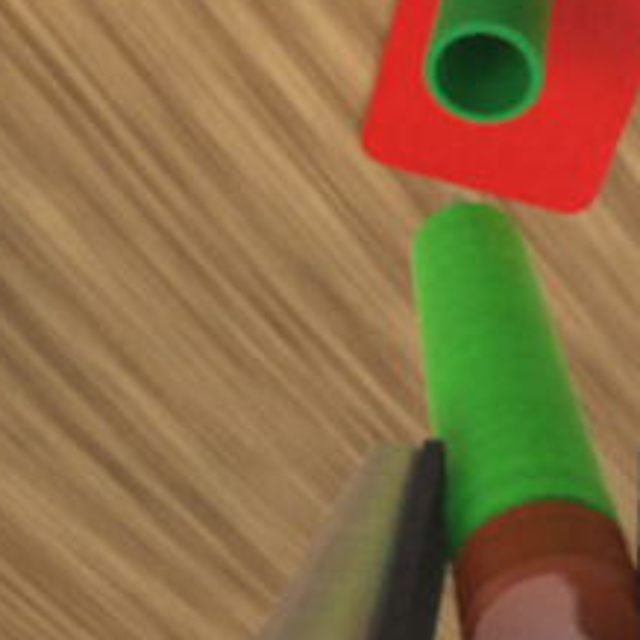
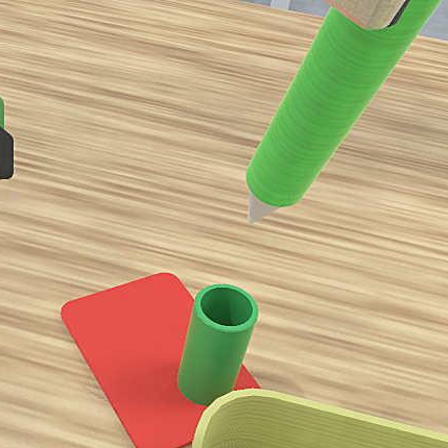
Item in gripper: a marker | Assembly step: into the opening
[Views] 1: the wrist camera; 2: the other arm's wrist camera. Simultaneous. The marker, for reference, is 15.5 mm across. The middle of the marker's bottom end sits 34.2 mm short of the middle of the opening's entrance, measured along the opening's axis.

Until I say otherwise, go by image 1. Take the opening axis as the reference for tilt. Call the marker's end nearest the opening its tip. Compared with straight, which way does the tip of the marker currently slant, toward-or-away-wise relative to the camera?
Away from the camera
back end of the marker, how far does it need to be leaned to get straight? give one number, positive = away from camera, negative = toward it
+18°
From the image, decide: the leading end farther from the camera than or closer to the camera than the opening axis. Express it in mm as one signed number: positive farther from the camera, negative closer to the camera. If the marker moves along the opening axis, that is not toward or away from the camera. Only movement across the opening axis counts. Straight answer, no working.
+0.5
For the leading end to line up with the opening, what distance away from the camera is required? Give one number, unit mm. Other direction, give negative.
-0.5
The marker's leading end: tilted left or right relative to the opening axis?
left
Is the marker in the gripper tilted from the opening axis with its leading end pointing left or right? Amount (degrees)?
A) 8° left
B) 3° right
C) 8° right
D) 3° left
A
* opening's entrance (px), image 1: (482, 74)
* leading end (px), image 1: (455, 200)
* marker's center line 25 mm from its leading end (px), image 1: (471, 267)
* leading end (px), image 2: (250, 221)
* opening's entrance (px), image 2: (226, 306)
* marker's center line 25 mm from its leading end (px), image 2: (281, 171)
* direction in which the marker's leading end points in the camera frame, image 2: [-0.13, 0.36, 0.92]
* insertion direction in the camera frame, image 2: [-0.08, 0.66, 0.75]
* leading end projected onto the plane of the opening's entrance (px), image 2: (227, 304)
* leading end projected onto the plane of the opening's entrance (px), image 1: (477, 76)
